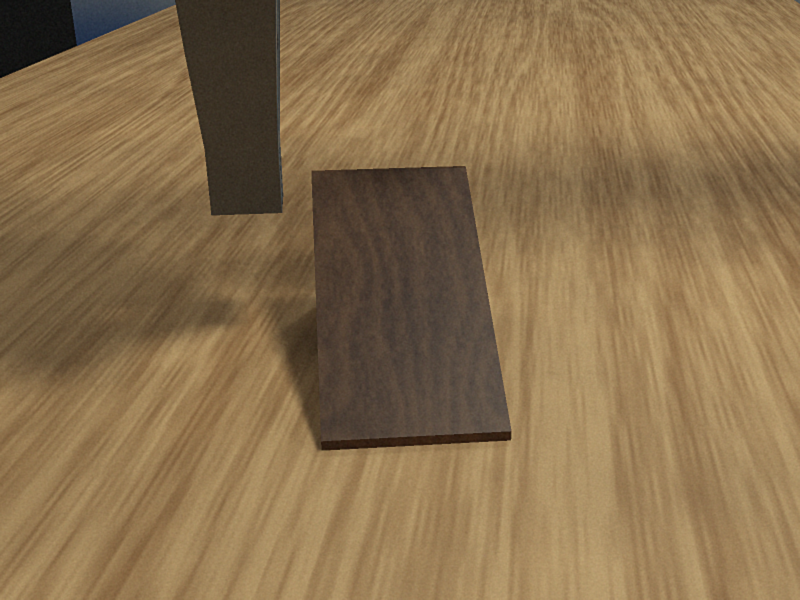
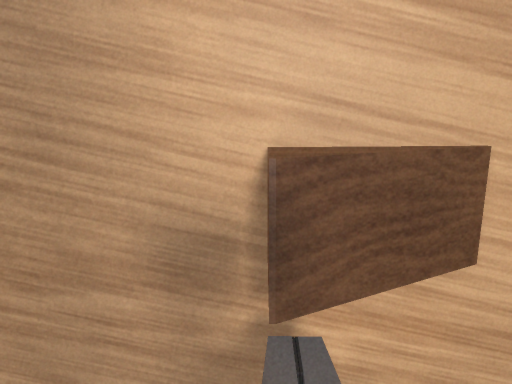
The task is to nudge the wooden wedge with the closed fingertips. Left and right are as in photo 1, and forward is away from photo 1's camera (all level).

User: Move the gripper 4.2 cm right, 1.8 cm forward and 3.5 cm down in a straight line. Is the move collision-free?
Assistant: No.
